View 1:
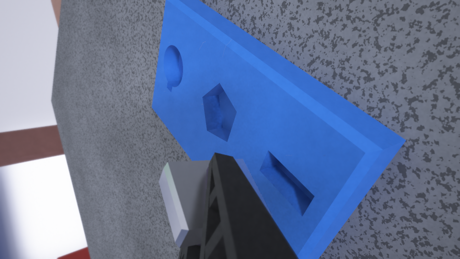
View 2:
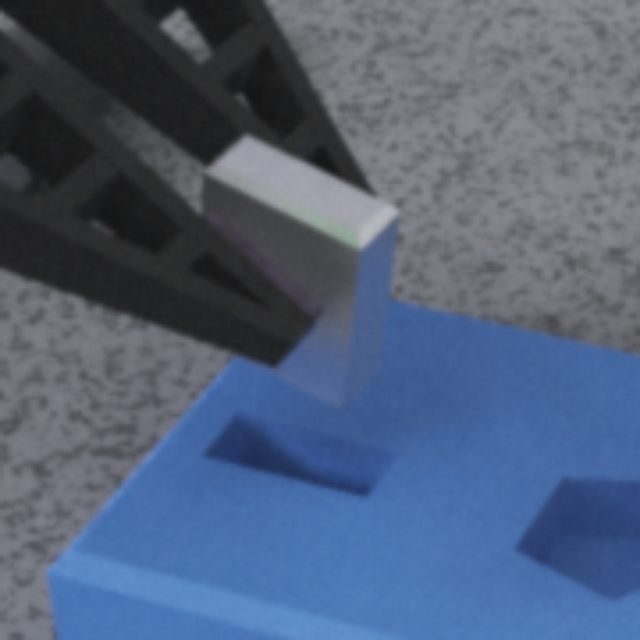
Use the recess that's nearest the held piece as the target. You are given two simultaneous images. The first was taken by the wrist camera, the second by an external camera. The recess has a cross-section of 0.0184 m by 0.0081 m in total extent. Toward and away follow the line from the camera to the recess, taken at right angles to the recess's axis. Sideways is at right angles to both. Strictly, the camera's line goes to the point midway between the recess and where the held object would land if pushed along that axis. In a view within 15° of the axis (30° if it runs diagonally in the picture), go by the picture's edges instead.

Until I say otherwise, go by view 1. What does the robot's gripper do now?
Tilt the held piece's rear end 12° down in the image, pivoting on its leading end. Roll it 7° counterclockwise, as seen from its rear end. Shift the held piece 1 mm away from the camera. Then guide it straight in.
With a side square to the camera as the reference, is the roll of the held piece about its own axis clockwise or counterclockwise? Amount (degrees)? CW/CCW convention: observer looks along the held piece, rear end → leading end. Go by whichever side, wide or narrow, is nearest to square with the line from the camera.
Counterclockwise, 33°
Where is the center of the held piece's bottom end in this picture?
[254, 193]
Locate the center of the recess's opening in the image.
[284, 182]
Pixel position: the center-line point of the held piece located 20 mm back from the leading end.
[178, 202]
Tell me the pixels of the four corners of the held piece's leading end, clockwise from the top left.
[245, 163], [272, 214], [263, 226], [238, 175]
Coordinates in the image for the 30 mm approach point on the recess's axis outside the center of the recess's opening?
[190, 218]
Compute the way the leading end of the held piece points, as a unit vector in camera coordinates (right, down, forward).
[0.86, 0.01, 0.51]
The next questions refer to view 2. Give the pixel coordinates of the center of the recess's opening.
[301, 454]
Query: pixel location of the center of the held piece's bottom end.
[285, 359]
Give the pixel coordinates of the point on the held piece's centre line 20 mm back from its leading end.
[300, 200]
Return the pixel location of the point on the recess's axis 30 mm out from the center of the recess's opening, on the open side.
[280, 195]
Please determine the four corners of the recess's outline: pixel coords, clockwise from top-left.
[238, 412], [401, 452], [366, 497], [201, 456]
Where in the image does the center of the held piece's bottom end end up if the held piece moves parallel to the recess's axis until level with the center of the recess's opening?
[293, 458]
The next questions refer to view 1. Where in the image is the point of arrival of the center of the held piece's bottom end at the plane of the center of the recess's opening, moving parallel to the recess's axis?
[286, 180]
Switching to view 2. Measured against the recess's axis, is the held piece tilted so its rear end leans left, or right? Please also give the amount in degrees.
Right, 7°
